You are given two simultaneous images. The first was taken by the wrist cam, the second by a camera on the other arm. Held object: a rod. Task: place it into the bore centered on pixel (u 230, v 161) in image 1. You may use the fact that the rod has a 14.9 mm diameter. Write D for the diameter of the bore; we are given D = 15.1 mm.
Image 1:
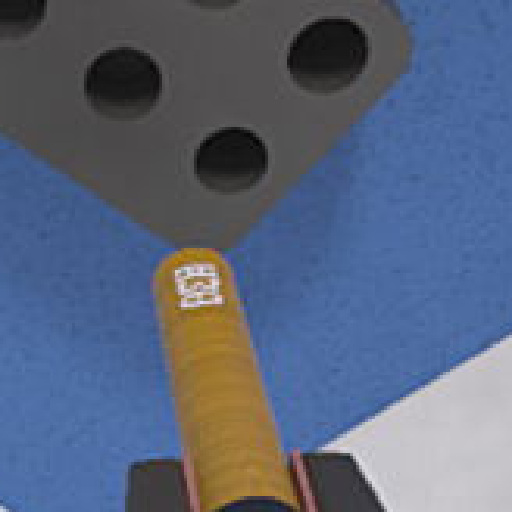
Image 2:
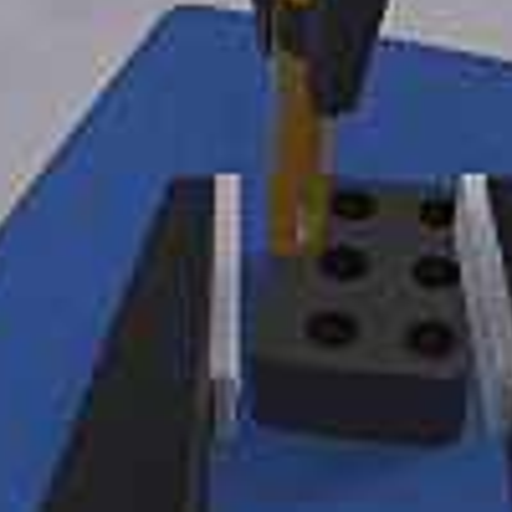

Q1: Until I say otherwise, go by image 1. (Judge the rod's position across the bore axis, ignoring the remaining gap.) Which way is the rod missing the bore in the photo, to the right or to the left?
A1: It's missing it to the left.
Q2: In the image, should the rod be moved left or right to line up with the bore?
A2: Right
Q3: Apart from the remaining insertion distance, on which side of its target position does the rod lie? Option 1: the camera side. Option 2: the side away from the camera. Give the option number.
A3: 2
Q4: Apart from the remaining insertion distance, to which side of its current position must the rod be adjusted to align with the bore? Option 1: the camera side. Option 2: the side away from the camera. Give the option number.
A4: 1
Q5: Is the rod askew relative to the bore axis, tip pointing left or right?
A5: left
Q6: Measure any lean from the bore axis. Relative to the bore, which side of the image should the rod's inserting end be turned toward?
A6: Right
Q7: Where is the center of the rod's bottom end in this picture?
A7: (192, 282)
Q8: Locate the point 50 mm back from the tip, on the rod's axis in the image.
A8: (235, 465)
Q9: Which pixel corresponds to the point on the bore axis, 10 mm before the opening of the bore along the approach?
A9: (234, 186)
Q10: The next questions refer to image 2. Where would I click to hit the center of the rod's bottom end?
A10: (292, 236)
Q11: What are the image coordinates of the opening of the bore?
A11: (332, 328)
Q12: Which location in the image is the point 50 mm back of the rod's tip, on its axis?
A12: (302, 86)
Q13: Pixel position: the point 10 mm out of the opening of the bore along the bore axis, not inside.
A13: (333, 302)
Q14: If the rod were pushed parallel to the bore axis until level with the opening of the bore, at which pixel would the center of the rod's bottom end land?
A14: (291, 319)
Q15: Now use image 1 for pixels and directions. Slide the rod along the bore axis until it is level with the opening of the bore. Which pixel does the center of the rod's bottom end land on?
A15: (185, 198)
